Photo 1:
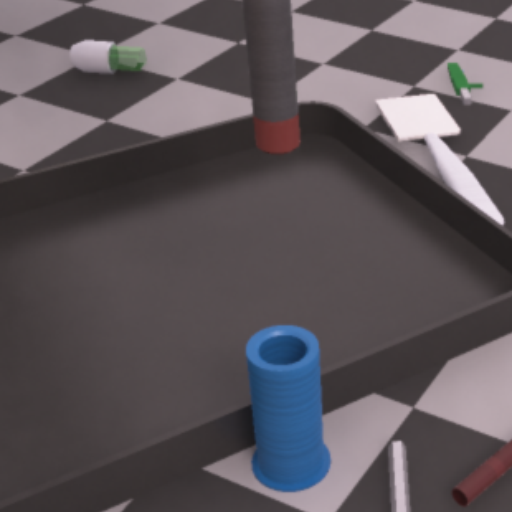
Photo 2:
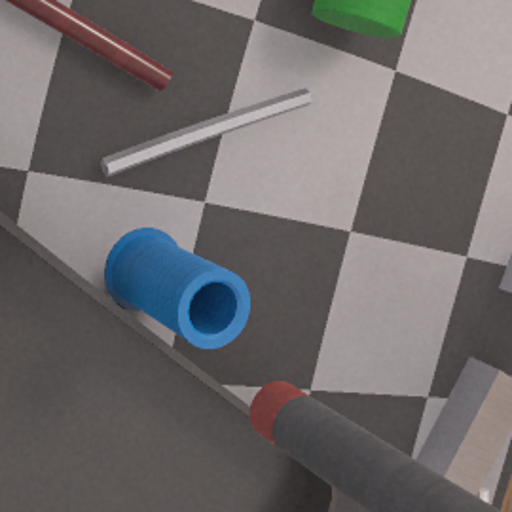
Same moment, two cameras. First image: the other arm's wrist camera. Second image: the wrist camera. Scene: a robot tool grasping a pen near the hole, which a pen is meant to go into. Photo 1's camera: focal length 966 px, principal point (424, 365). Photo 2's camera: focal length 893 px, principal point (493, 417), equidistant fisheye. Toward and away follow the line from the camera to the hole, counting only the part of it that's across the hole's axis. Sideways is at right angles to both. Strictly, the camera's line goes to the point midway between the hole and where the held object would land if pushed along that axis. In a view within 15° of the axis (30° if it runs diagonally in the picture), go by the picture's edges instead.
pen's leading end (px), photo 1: (278, 145)
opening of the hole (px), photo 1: (282, 347)
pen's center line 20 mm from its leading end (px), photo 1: (271, 68)
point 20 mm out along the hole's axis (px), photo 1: (277, 287)
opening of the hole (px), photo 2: (214, 309)
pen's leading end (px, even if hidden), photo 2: (271, 406)
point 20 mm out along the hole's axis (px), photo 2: (255, 332)
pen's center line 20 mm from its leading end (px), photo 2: (333, 447)
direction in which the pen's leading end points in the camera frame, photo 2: [-0.70, -0.35, 0.63]
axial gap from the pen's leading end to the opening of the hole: 52.0 mm
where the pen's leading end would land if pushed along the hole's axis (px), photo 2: (158, 330)
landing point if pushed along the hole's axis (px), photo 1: (289, 313)
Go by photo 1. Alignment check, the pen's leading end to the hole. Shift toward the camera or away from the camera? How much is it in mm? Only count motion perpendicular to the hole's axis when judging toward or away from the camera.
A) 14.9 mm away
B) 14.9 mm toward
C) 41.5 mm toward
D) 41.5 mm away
B
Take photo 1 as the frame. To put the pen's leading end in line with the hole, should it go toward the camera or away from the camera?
toward
